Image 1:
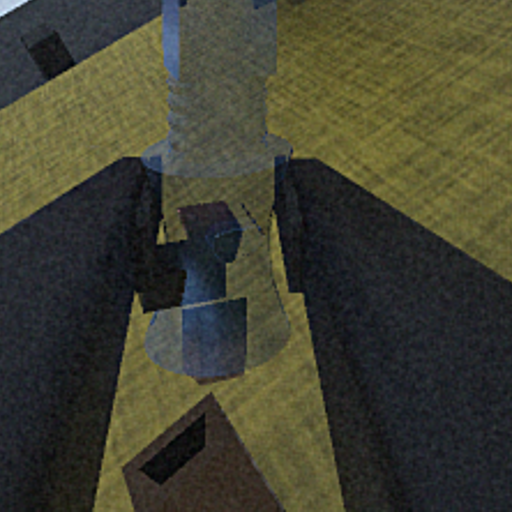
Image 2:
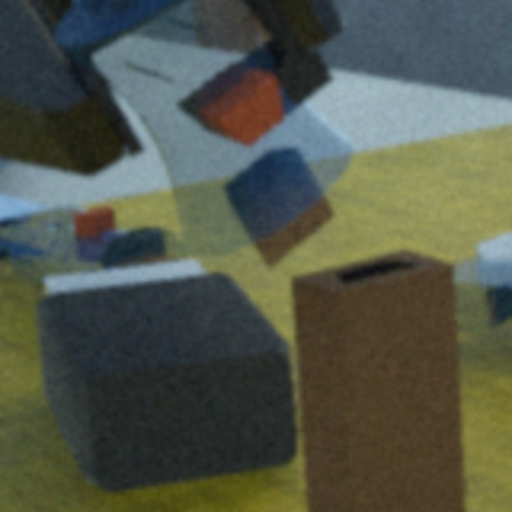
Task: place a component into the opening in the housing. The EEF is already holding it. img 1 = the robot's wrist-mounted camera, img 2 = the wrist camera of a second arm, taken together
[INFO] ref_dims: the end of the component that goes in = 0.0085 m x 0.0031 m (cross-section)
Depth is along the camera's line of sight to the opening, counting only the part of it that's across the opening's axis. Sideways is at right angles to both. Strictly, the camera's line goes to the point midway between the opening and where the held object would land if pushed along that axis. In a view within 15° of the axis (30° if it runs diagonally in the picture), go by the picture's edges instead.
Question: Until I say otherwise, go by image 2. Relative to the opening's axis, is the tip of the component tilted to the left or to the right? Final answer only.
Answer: Right
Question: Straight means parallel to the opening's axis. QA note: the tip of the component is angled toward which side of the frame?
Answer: Right
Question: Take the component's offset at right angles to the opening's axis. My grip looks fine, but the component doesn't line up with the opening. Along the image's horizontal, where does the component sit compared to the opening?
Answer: To the left of it.
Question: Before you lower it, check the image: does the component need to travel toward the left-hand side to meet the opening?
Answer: No
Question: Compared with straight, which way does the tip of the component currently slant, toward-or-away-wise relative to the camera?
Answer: Away from the camera
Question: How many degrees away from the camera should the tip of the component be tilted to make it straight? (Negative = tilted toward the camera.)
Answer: -15.3°
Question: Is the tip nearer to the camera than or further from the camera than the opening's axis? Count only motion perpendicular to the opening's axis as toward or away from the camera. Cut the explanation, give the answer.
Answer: Nearer
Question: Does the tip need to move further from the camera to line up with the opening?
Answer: Yes
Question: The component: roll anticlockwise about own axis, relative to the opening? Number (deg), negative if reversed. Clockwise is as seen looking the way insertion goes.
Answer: -5.8
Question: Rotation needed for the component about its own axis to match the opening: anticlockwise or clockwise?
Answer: Anticlockwise
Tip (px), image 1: [218, 372]
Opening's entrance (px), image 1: [177, 452]
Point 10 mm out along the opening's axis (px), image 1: [140, 396]
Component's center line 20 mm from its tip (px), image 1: [218, 222]
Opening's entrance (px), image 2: [372, 270]
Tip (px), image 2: [294, 239]
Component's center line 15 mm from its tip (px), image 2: [220, 112]
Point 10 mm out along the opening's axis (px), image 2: [366, 170]
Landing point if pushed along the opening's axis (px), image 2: [298, 290]
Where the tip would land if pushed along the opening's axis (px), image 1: [235, 400]
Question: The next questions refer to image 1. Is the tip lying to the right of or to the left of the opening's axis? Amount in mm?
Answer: 9.1 mm right
